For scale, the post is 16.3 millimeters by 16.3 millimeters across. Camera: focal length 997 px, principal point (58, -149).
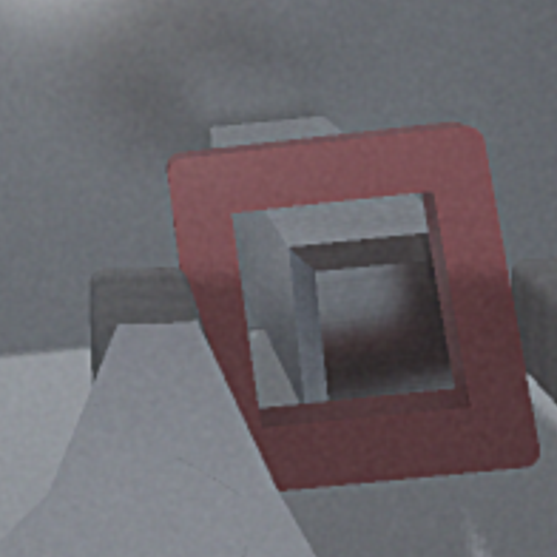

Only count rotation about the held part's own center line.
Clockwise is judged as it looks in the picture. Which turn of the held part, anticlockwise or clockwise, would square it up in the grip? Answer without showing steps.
Clockwise
